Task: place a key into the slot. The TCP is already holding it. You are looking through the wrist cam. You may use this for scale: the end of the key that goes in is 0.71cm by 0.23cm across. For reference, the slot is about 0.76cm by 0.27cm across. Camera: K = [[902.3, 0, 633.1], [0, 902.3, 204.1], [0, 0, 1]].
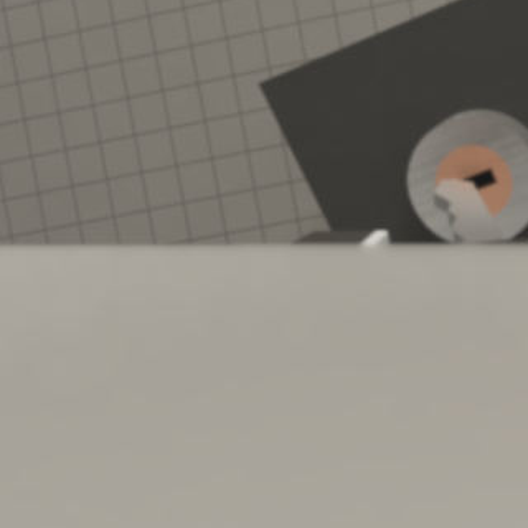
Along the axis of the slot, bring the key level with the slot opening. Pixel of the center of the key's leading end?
(454, 179)
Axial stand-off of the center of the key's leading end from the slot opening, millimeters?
5.1 mm
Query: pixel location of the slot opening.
(474, 183)
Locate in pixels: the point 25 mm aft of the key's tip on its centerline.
(471, 235)
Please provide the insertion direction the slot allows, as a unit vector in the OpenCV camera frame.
[0.02, -0.24, 0.97]
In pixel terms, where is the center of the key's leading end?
(448, 186)
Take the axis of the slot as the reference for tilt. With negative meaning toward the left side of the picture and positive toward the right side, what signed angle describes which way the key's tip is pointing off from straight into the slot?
-19°
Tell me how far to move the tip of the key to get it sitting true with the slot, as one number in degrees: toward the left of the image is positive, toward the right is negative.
-19°
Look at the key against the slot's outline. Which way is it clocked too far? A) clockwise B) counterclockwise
A
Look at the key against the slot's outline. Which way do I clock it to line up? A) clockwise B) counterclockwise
B
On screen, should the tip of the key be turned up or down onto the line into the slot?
down
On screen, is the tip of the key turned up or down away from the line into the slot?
up
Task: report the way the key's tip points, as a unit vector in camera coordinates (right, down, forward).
[-0.32, -0.29, 0.90]
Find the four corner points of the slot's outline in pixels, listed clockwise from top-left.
(450, 184), (491, 167), (497, 182), (457, 198)
